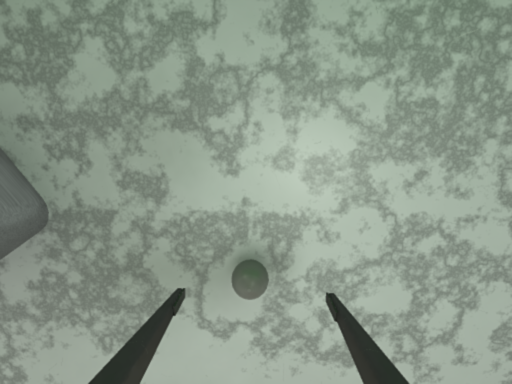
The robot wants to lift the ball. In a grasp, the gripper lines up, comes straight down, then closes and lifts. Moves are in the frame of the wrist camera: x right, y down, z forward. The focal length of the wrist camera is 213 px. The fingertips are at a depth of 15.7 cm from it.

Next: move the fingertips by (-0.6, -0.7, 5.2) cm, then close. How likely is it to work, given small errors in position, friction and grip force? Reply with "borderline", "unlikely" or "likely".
unlikely

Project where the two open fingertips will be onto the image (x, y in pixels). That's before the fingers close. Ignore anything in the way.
(197, 260) and (302, 263)

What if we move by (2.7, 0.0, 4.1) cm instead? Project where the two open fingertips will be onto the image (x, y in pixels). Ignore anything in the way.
(228, 271) and (340, 275)

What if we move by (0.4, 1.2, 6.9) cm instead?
(211, 272) and (308, 275)

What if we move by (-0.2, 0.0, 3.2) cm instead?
(195, 275) and (312, 278)

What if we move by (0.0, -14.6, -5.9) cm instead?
(143, 36) and (367, 40)

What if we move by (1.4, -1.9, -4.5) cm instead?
(183, 295) and (380, 302)

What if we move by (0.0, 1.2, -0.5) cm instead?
(183, 312) and (327, 317)

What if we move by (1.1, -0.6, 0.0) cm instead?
(200, 284) and (340, 288)
